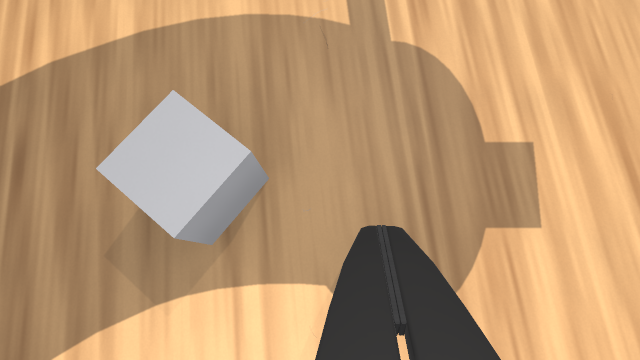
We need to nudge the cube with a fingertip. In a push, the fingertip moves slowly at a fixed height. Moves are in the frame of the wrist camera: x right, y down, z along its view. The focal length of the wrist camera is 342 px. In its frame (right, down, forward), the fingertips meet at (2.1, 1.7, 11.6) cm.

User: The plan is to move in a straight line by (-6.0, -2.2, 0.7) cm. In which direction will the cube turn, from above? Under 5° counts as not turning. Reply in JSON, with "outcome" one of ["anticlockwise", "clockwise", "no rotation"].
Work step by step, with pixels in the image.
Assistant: The push goes from (380, 230) to (210, 167).
In the image, it goes mostly left.
The center of mass is at (194, 174). Projected to the push's height, it's at (198, 177).
The push's line passes above the center of mass.
Pushing left, above the center of mass, turns it counterclockwise.
Answer: {"outcome": "anticlockwise"}

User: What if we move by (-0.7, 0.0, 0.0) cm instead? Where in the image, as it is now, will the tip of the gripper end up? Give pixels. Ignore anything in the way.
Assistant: (359, 230)

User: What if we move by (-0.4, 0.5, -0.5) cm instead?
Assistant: (370, 247)

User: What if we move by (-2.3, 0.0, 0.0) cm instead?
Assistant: (311, 230)

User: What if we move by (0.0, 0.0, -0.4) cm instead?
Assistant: (382, 232)
